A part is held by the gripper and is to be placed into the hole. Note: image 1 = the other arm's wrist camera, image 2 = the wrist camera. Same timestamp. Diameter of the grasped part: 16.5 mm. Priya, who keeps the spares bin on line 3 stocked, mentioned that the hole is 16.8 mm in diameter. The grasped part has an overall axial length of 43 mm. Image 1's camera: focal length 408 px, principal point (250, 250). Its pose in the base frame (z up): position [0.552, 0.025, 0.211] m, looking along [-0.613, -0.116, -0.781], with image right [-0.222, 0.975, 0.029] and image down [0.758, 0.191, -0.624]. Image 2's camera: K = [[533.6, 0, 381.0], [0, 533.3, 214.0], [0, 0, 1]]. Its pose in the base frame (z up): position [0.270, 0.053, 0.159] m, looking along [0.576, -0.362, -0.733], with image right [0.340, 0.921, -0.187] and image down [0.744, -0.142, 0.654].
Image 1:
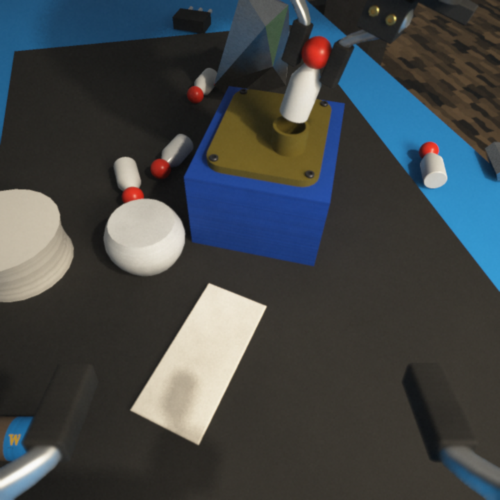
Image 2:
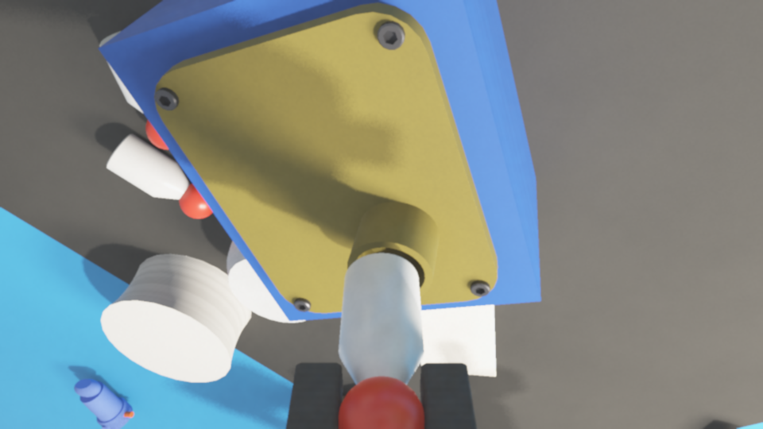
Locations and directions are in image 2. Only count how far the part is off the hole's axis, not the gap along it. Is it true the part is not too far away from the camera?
Yes
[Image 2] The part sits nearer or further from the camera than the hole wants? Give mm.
Nearer, 3.0 mm.
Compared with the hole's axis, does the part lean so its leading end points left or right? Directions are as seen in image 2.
Left
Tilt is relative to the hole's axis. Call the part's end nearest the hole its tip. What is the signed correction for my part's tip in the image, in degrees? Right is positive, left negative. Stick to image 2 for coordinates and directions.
10°
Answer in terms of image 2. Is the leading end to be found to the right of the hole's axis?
No
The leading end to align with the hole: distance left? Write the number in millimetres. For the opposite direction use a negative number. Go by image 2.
-1.4
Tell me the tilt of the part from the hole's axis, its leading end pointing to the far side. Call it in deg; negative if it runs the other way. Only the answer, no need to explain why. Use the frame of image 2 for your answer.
+8
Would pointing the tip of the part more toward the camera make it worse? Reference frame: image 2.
No
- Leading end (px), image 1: (293, 114)
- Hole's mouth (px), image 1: (291, 125)
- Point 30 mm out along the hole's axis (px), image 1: (297, 74)
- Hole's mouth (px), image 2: (389, 273)
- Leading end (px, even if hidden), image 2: (381, 280)
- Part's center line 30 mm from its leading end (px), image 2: (381, 394)
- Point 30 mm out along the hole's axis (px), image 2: (362, 387)
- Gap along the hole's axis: 5.2 mm
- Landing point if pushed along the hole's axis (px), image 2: (385, 263)
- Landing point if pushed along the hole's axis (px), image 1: (292, 122)
